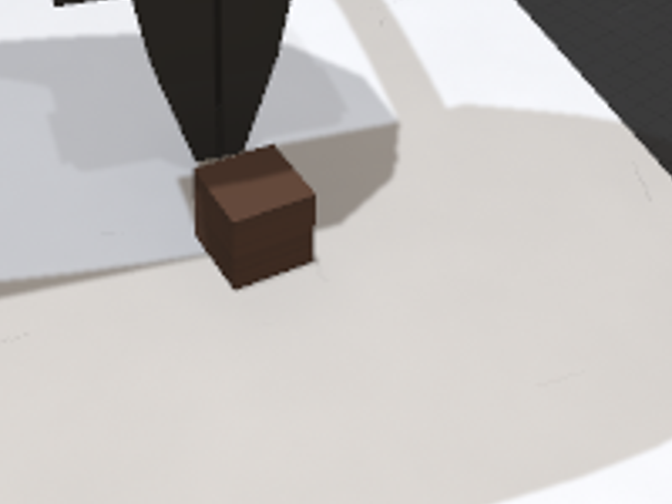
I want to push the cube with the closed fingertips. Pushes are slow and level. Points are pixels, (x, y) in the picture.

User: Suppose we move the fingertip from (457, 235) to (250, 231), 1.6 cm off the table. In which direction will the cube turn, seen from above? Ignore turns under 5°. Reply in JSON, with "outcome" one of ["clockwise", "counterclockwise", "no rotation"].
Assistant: {"outcome": "clockwise"}
